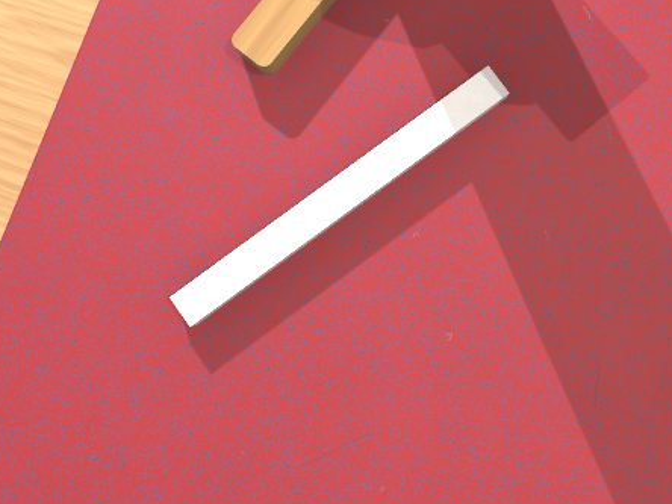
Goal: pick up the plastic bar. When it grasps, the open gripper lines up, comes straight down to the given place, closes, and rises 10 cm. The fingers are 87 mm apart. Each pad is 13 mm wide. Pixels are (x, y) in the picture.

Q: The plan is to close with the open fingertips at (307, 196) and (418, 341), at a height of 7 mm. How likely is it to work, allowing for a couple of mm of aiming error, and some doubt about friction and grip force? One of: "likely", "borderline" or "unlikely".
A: borderline
